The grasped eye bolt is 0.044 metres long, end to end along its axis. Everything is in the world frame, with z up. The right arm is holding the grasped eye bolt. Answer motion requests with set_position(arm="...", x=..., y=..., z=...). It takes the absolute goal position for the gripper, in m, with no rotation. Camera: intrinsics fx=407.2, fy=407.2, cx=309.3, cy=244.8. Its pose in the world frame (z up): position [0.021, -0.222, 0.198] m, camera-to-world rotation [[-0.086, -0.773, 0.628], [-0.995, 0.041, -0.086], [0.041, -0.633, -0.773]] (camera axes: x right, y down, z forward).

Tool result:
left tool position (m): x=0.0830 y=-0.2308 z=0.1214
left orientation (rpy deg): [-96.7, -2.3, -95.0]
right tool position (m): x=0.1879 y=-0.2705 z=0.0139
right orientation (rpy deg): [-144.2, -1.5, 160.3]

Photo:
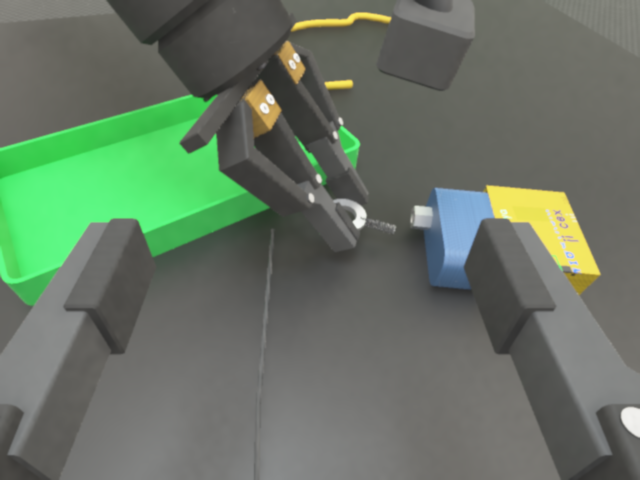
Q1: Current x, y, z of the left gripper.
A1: x=0.0830 y=-0.2308 z=0.1214
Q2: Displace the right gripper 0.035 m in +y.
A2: set_position(arm="right", x=0.1879, y=-0.2355, z=0.0139)
